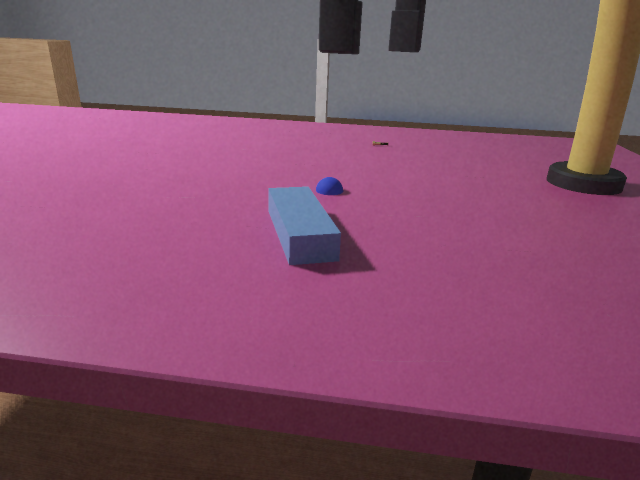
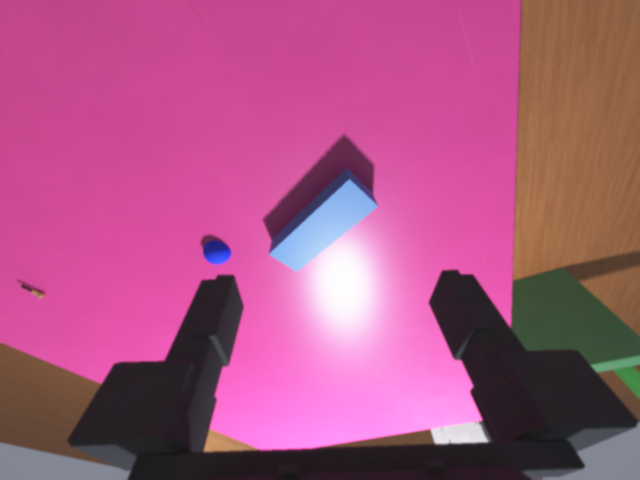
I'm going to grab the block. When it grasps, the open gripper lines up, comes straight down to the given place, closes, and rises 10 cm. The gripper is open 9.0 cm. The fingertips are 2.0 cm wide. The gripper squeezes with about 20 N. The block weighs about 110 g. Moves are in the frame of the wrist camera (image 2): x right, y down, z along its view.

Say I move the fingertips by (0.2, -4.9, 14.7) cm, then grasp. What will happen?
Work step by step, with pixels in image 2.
Open fingertips: (287, 216) and (372, 214)
Their height above the table: 1.3 cm
Way in: clear.
The fingers overlap it by 1.2 cm from their tips.
Width at the pads: 6.7 cm
Once gripped, the pads press on it about 10° from head-on.
Weight: about 110 g
Center of mass: (319, 225), 1.7 cm horizontally from the middle of where it's gripped
The pads can hold that.
Answer: It's held firmly, and lifts cleanly.
